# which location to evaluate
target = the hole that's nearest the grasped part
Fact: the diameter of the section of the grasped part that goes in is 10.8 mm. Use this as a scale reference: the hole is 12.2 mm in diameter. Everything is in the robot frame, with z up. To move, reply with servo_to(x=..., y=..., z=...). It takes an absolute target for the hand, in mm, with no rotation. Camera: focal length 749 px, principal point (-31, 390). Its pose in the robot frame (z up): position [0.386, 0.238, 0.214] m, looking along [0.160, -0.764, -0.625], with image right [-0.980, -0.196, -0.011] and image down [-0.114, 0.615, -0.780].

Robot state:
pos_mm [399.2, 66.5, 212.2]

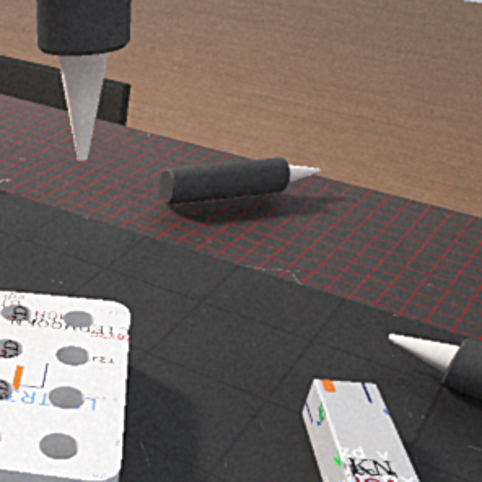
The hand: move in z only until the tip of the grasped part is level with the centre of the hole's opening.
servo_to(x=399.2, y=66.5, z=124.7)

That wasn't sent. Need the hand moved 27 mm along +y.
servo_to(x=399.2, y=93.5, z=212.2)
